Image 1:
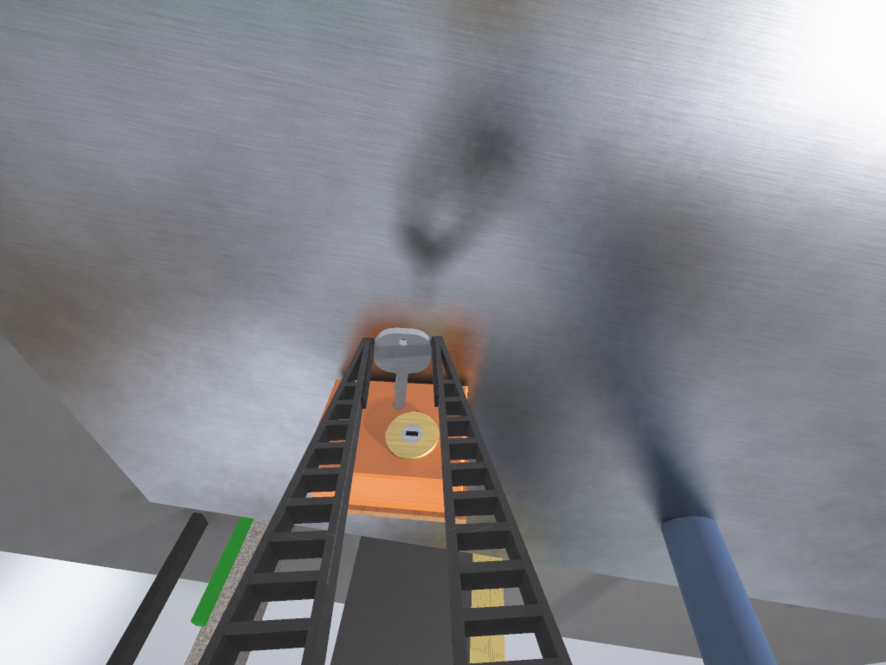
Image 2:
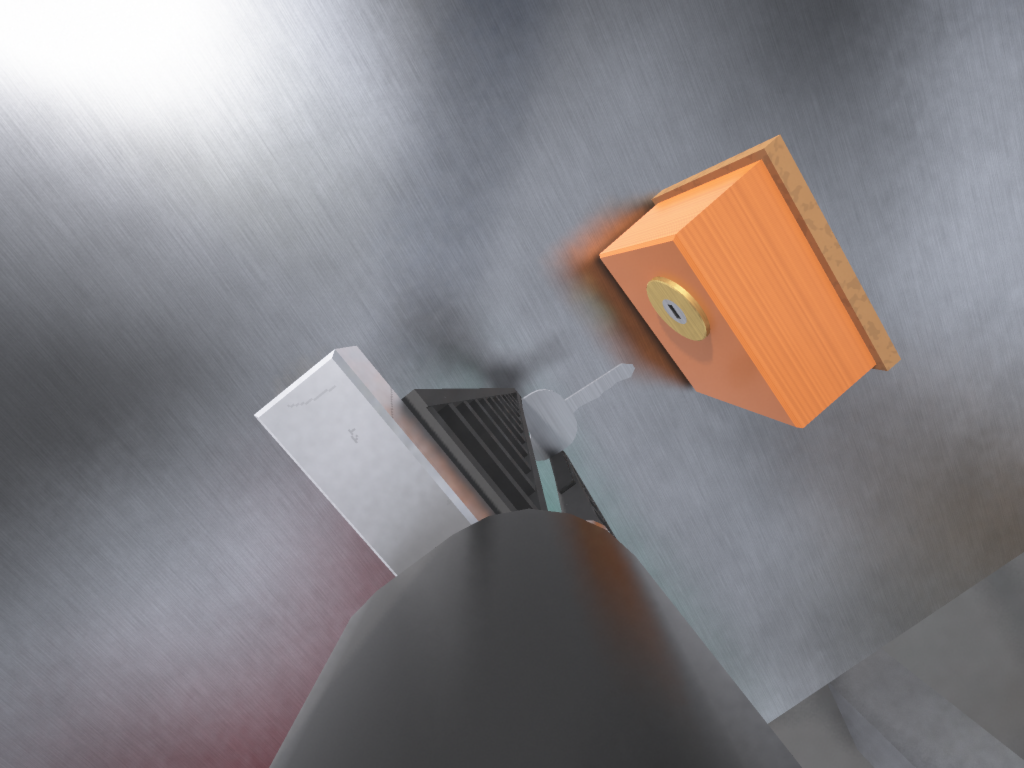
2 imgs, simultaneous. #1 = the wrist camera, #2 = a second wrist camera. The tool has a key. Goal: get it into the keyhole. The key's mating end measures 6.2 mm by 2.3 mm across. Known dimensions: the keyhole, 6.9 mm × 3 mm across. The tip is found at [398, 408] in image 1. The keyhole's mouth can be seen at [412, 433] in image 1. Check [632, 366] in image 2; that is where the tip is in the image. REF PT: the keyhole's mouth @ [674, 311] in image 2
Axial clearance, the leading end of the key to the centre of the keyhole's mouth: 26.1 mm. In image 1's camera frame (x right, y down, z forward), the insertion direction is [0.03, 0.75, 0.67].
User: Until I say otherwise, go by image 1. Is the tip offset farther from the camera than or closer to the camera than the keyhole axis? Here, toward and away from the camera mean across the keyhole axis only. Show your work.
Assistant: Image 1: tip at [398, 408], keyhole at [412, 433]
Image 2: tip at [632, 366], keyhole at [674, 311]
Let g be the gap along the axis, d the offset away from image 1's camera, and s the offset to the right in image 1
s ≈ -5.0 mm
In image 1 it looks 13.1 mm out along the axis: 0.55 g + 0.83 d + 0.02 s = 13.1
In image 2 it looks 23.9 mm out along the axis: 0.93 g + 0.37 d - 0.03 s = 23.9
Solving: g = 26.1 mm, d = -1.4 mm
Final answer: Closer
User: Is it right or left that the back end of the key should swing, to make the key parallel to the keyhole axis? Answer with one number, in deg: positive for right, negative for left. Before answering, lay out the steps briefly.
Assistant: Tip at [398, 408]
50 mm back along its center line: [404, 336]
If it were straight, that would be at [385, 334]
The difference has a component of 17.9 px right
At about 2.44 px/mm, that's 17.9 / 2.44 = 7.3 mm
Its back end leans asin(7.3 / 50) = 8° that way, so its tip points left
Final answer: -8
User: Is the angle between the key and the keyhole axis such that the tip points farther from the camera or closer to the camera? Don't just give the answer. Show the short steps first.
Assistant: If it were straight, the key would be seen about 38° from end-on
It's seen about 36° from end-on
Its back end leans 38 - 36 = 2° closer to the camera, so its tip points farther from the camera
Final answer: Farther
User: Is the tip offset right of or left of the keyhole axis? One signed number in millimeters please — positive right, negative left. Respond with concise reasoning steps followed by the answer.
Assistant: Tip at [398, 408], keyhole at [412, 433]
Gap along the axis ≈ 26.1 mm
Pushed straight in, it lands at [403, 437]
Its miss has a component of 9.1 px left
Scale that way ≈ 1.83 px/mm
Offset = 9.1 / 1.83 = 5.0 mm
Final answer: -5.0
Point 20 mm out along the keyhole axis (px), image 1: [408, 411]
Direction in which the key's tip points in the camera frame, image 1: [-0.13, 0.73, 0.67]
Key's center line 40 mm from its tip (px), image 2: [543, 423]
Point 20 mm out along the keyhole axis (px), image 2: [634, 346]
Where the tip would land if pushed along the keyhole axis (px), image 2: [684, 320]
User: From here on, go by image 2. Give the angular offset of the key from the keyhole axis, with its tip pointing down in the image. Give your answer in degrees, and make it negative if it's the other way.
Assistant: 8
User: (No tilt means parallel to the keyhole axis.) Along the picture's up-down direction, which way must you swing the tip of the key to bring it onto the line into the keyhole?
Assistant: Upward
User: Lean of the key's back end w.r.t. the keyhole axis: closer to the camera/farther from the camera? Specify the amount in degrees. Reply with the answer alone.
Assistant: Closer, 3 deg
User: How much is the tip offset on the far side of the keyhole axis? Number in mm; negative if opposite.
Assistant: -1.1
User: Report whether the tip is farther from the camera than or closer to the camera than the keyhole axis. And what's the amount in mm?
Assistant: Closer, 1.1 mm
